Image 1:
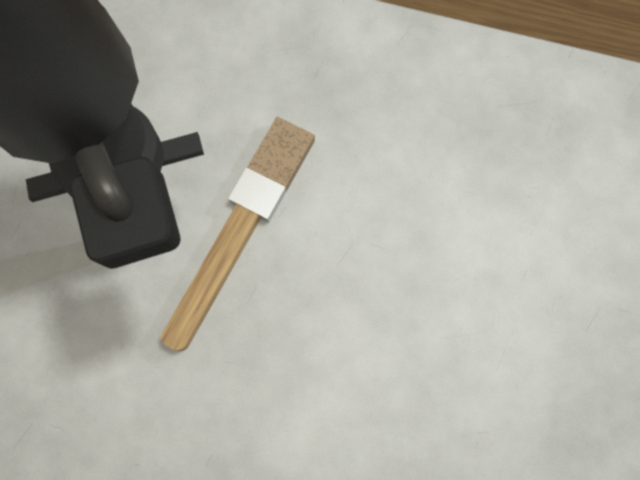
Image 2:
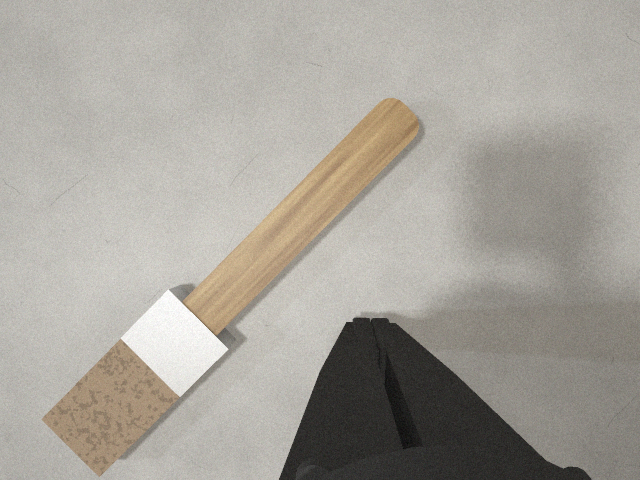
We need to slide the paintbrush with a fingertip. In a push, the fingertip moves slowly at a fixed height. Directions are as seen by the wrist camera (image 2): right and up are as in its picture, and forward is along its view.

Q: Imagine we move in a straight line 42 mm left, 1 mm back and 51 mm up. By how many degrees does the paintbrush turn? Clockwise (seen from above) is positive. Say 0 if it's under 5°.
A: -22

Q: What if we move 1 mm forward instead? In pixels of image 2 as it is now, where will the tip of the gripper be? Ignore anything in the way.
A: (369, 336)

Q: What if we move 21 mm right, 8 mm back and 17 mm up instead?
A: (431, 296)

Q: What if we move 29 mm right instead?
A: (445, 336)
